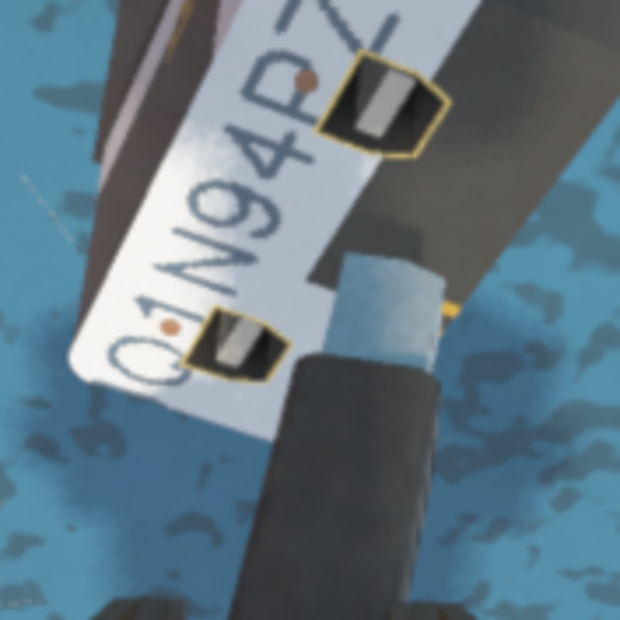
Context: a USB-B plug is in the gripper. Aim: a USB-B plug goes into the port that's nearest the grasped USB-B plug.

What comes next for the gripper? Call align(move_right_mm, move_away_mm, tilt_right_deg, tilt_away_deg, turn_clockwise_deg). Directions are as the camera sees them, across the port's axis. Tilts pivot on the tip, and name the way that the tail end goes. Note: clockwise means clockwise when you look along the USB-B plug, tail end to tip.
align(-1.5, -0.5, 7, 2, 24)
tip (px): (394,297)
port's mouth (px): (384,111)
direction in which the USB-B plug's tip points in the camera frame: [0.19, -0.84, 0.52]
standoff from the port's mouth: 19.1 mm
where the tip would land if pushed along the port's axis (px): (403,117)
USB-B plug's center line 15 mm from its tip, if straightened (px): (385,457)
